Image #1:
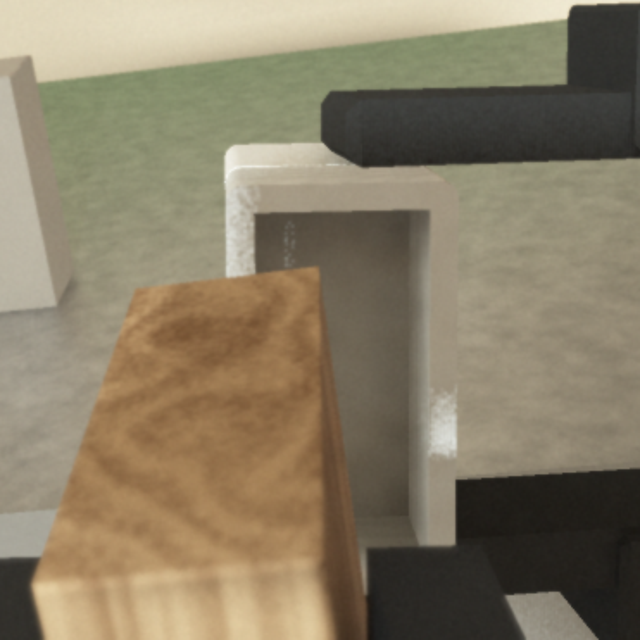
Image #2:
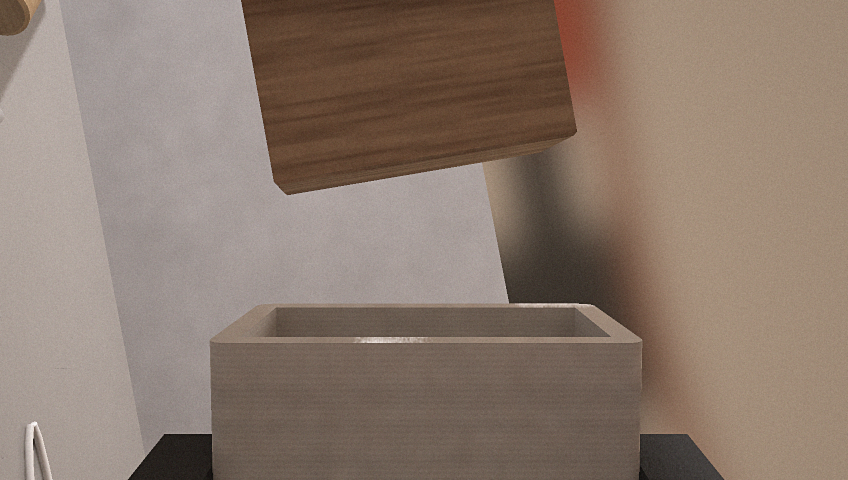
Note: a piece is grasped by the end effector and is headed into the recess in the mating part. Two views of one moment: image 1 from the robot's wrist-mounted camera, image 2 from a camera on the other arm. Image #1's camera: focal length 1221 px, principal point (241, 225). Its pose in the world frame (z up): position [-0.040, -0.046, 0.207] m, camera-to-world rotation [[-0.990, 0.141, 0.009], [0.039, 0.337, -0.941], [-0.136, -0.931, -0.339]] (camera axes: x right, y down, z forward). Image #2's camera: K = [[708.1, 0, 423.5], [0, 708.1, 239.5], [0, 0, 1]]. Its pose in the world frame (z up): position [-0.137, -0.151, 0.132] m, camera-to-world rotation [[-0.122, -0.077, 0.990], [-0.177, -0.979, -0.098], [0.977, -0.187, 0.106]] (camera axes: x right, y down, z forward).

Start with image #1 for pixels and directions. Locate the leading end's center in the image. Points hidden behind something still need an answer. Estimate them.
(258, 463)
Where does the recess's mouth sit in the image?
(343, 395)
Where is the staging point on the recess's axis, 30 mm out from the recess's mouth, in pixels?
(375, 496)
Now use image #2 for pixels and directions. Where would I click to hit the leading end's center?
(422, 167)
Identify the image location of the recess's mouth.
(425, 320)
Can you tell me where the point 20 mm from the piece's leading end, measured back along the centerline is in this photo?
(397, 27)
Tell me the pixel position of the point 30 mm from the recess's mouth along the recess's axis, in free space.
(425, 84)
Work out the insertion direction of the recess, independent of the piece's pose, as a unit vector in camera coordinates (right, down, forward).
[0.00, 1.00, 0.08]
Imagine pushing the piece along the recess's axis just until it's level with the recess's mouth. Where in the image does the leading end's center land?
(422, 306)
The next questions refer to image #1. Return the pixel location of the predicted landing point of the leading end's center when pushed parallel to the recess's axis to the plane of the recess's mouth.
(253, 401)
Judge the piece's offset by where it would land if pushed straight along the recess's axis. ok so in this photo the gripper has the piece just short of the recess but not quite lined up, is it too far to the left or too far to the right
too far to the left
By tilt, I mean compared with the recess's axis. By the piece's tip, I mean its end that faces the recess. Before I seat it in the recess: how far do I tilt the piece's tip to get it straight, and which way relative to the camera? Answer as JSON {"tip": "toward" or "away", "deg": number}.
{"tip": "away", "deg": 9}
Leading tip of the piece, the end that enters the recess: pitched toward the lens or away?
Toward the lens
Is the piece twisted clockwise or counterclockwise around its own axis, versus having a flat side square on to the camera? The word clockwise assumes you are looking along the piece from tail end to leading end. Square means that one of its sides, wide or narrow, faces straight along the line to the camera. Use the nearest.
counterclockwise
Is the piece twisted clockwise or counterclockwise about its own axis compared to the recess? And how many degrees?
counterclockwise, 7°
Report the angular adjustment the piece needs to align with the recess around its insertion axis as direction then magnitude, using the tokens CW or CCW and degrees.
CW 7
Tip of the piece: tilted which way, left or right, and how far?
6° to the right
